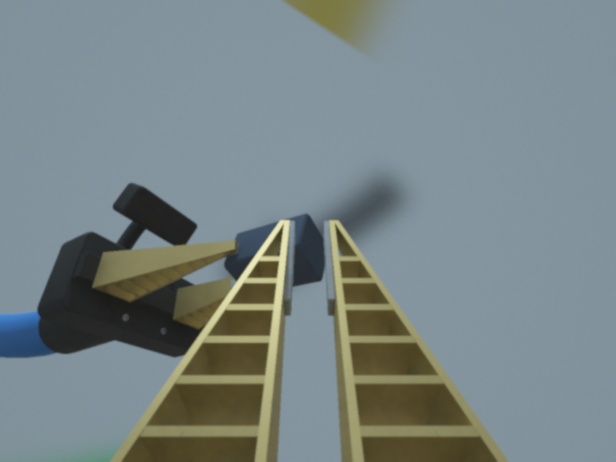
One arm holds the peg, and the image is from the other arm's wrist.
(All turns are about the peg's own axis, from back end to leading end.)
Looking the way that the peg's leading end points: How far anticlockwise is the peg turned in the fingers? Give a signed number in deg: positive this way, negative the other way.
17

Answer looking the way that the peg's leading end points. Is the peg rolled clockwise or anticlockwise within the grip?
anticlockwise

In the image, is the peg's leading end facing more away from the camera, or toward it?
toward

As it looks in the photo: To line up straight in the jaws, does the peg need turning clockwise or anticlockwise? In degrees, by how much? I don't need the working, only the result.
17 degrees anticlockwise
